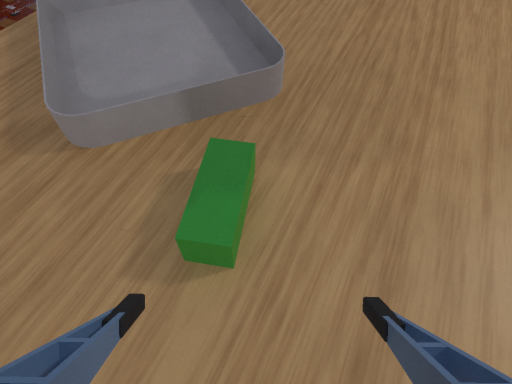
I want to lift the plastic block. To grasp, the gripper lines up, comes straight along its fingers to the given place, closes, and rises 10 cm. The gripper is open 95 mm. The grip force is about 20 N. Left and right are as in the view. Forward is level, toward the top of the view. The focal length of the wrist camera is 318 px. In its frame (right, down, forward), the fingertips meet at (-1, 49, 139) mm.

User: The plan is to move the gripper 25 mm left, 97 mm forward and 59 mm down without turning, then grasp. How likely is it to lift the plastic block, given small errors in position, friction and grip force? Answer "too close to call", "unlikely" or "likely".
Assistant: likely

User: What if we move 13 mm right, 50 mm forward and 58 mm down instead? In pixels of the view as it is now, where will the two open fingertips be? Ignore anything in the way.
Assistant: (203, 252) and (343, 254)
